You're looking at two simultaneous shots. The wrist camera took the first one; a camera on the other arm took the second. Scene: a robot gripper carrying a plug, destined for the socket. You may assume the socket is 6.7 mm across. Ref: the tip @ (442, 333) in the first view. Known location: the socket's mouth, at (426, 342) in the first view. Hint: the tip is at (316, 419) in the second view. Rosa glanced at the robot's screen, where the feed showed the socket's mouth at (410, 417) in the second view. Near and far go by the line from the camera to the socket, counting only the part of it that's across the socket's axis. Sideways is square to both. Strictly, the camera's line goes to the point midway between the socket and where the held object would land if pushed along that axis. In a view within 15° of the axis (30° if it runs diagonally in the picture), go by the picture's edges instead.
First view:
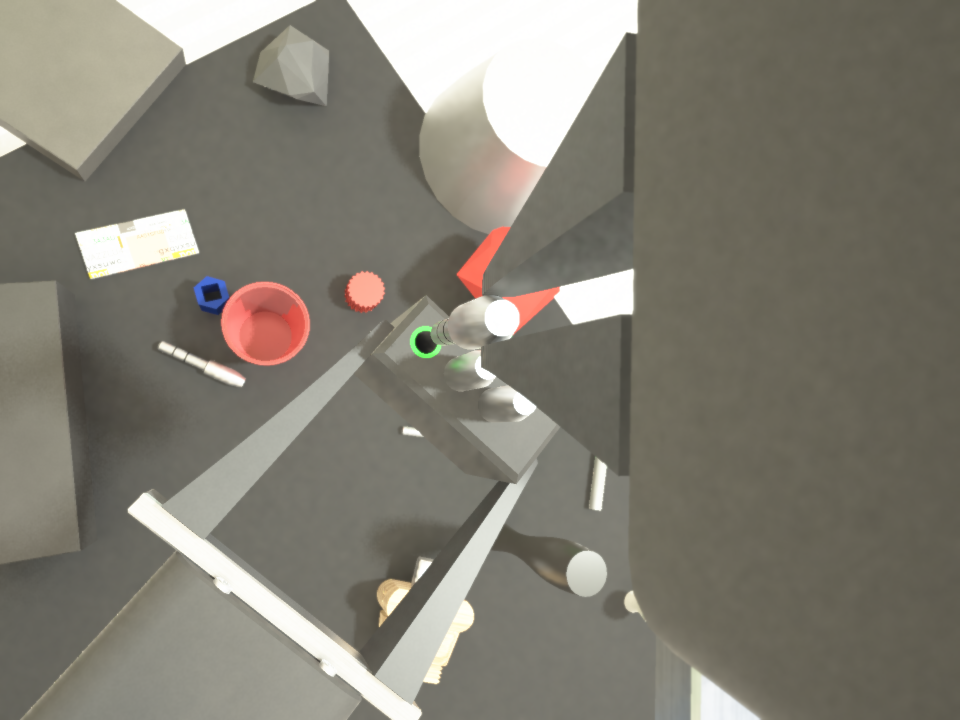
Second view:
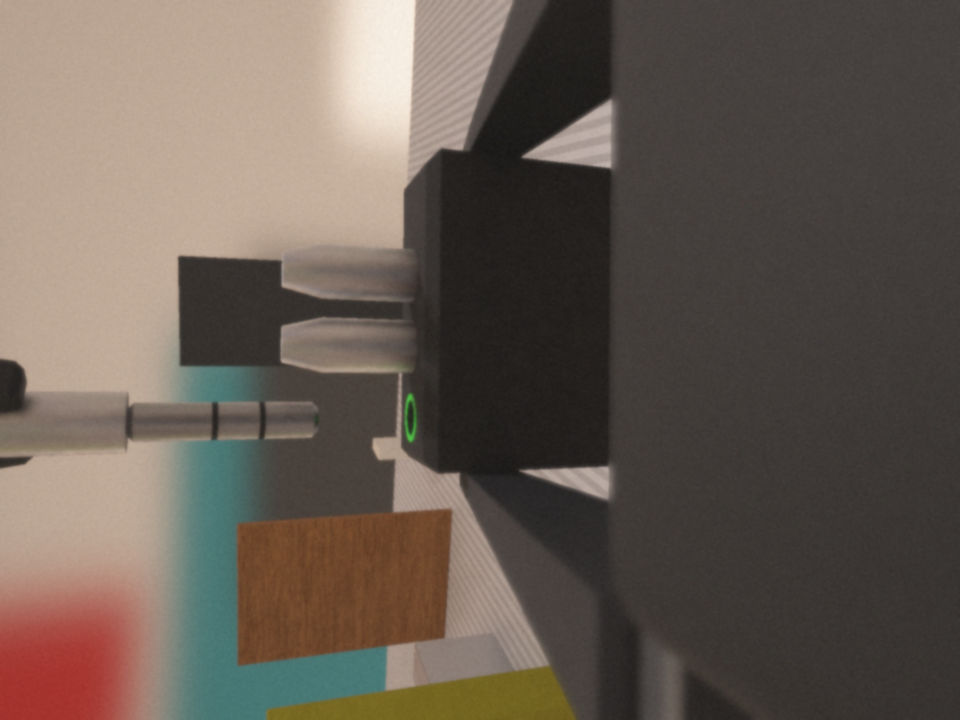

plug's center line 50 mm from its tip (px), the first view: (496, 319)
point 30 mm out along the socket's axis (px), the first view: (456, 326)
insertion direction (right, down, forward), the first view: [-0.32, 0.10, 0.94]
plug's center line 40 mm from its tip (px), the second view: (53, 423)
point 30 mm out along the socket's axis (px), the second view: (240, 420)
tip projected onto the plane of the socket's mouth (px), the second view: (410, 418)
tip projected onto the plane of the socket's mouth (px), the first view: (425, 342)

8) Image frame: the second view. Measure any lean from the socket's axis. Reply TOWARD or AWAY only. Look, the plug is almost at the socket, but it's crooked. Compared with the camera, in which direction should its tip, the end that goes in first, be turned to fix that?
TOWARD

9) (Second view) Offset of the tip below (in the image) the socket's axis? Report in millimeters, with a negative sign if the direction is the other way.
0.1
